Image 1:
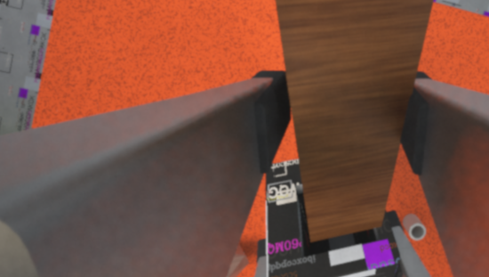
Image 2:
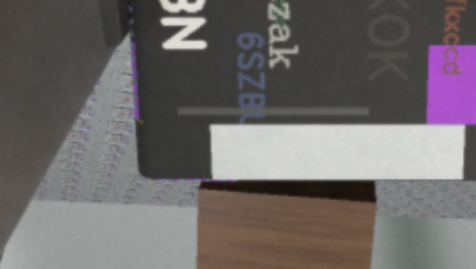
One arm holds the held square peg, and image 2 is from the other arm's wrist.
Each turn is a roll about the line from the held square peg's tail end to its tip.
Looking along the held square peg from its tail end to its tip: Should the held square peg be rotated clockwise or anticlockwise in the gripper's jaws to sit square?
Clockwise
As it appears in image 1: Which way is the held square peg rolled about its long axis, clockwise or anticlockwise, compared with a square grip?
Anticlockwise
